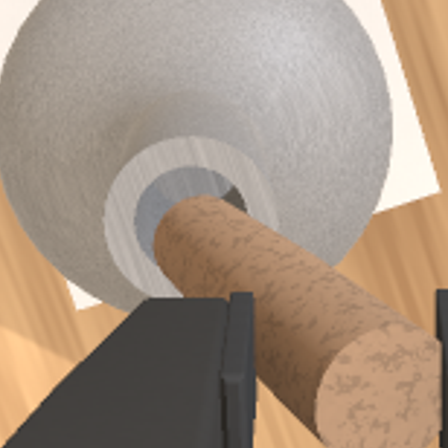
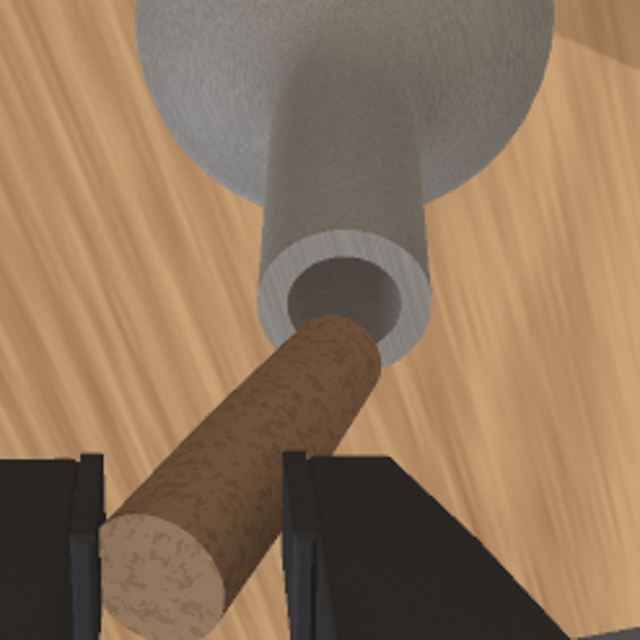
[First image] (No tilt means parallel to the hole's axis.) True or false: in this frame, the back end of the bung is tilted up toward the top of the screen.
False

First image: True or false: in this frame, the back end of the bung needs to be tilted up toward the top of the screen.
True

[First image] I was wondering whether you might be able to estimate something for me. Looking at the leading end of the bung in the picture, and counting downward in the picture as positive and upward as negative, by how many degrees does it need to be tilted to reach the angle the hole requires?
+7°

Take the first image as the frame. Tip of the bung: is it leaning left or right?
Left.

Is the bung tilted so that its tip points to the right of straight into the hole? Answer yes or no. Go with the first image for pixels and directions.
no

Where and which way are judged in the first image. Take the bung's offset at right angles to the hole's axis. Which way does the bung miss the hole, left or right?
right

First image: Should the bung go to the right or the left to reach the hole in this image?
The left

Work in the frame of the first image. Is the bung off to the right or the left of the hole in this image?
The right
